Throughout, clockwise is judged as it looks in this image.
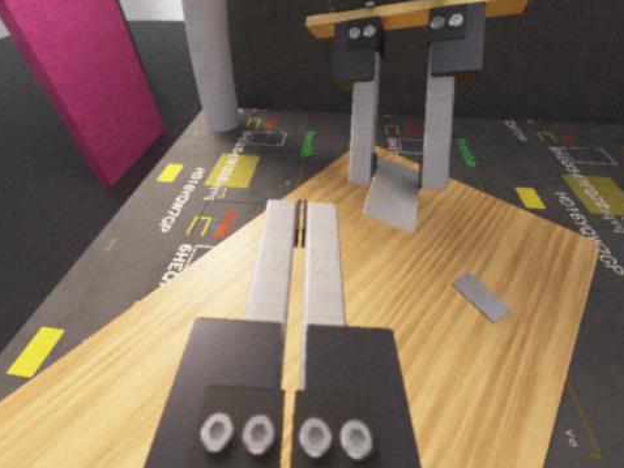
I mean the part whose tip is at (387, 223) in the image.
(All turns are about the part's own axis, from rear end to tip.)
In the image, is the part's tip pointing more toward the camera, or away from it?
toward
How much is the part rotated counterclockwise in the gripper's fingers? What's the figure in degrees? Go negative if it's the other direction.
-22.6
